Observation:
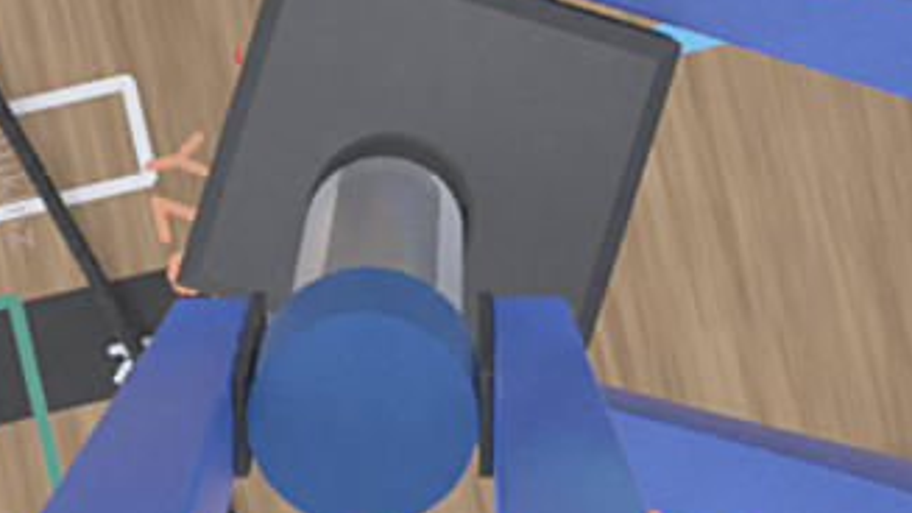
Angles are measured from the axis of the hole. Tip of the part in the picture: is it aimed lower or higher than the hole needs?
higher
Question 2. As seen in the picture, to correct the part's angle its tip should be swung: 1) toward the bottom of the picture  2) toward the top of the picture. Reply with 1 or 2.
1
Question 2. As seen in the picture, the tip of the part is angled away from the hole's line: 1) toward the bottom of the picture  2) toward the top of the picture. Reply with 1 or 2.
2
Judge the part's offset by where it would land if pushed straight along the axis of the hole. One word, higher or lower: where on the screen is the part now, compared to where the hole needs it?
higher
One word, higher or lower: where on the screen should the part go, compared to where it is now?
lower
